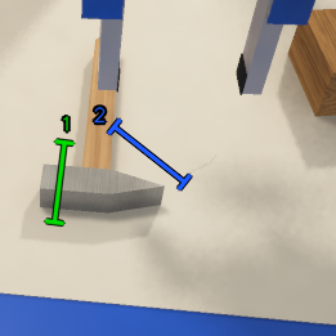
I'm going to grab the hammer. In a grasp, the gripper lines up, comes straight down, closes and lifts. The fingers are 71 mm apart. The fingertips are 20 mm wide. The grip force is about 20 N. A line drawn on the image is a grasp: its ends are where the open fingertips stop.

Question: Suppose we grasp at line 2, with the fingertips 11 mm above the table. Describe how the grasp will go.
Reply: A finger hits the hammer on the way in.
